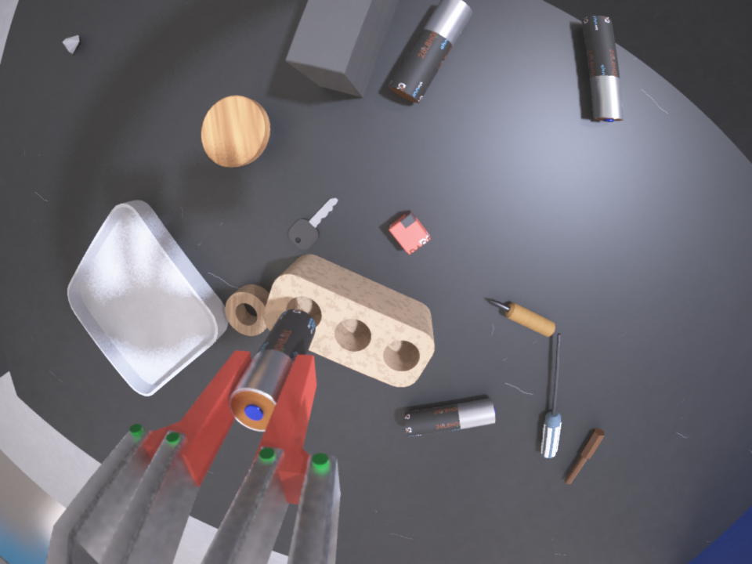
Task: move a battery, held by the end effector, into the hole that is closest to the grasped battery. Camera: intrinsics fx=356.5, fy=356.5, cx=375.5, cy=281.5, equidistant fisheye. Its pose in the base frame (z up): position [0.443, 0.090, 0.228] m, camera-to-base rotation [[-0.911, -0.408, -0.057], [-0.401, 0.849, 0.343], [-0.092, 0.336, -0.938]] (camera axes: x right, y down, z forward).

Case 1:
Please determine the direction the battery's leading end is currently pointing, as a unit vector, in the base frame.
[0.06, 0.02, -1.00]
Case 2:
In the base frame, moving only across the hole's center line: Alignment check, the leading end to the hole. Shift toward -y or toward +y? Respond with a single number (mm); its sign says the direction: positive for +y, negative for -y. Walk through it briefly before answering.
Move to the right ≈ -2.6 mm, along [-0.92, -0.40, 0.00]
Move toward the bottom of the picture ≈ 2.6 mm, along [-0.40, 0.92, 0.00]
y: -2.6 × -0.4 + 2.6 × 0.92 = 3.4 mm
Answer: 3.4
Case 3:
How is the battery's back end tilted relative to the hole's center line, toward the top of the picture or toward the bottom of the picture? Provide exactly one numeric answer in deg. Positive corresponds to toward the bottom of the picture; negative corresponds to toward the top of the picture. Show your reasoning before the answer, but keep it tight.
Leading end at (296, 326)
50 mm back along its center line: (269, 380)
If it were straight, that would be at (262, 379)
The difference has a component of 0.2 px toward the bottom of the picture
At about 2.0 px/mm, that's 0.2 / 2.0 = 0.1 mm
Its back end leans asin(0.1 / 50) = 0° that way
Answer: 0
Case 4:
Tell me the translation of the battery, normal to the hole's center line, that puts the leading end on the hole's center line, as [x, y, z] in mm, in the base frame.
[1.3, 3.4, 0.0]
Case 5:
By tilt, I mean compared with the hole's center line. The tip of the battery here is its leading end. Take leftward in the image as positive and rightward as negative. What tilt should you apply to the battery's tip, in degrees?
-3°
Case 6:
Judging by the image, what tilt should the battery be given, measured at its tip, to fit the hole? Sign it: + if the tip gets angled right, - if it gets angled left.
3°
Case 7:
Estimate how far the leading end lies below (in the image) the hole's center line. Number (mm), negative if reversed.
-2.6
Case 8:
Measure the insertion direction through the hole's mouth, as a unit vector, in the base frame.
[0.00, 0.00, -1.00]
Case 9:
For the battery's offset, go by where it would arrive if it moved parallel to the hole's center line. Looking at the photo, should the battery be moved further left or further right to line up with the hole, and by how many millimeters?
Further left, 2.6 mm
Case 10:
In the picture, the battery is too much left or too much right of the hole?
Too much right
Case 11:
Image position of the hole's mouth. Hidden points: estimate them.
(303, 313)
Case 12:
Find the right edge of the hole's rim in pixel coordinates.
(321, 314)
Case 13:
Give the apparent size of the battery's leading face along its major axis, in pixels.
39 px
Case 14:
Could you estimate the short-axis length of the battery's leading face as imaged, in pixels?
34 px
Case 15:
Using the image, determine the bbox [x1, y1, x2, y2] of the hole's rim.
[286, 296, 321, 330]
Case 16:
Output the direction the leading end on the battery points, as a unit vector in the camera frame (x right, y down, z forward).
[0.03, -0.34, 0.94]
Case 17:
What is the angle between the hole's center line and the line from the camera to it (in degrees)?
30°
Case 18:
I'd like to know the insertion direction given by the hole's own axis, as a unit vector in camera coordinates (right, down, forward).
[0.09, -0.34, 0.94]
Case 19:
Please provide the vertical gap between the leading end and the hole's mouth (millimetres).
21.9 mm
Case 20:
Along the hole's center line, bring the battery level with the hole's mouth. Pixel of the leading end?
(307, 309)
